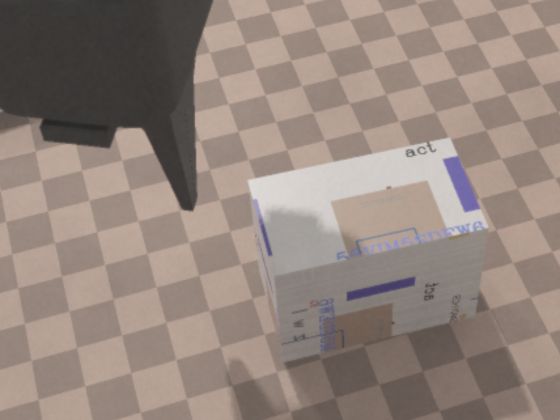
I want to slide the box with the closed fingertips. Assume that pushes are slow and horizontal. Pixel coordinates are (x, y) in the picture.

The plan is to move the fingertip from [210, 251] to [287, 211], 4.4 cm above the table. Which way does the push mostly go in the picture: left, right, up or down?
right

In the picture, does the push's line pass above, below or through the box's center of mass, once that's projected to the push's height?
Above it

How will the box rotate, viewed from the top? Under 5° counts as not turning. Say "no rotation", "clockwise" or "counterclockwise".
clockwise
